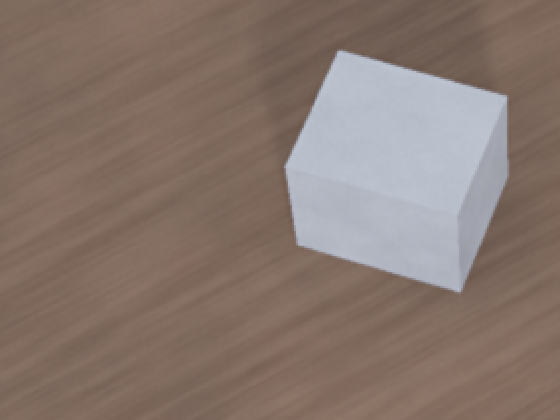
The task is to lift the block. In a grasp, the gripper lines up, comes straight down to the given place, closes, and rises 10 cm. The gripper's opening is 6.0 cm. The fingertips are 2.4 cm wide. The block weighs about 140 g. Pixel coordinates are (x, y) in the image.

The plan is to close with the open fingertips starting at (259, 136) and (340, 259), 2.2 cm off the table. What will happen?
It slips out as the fingers close.
